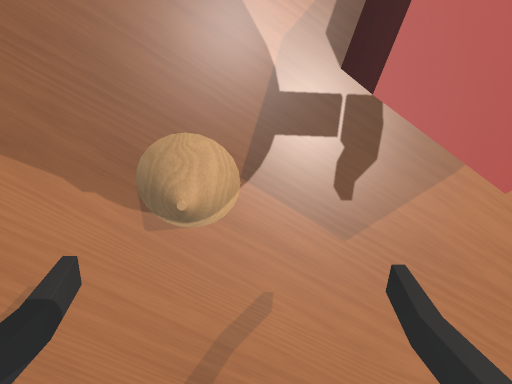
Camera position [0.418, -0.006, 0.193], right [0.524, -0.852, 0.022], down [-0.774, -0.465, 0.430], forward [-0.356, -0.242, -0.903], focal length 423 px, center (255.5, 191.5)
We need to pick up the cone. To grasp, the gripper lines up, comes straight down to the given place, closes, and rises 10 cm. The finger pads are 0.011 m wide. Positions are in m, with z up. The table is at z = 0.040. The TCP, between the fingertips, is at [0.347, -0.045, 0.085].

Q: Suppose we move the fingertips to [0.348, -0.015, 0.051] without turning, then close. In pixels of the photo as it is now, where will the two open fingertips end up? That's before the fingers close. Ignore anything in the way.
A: [36, 180] and [300, 189]

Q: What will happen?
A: It slips out of the fingers as they lift.

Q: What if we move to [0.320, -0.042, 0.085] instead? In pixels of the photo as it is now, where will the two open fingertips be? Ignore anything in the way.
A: [41, 326] and [331, 332]
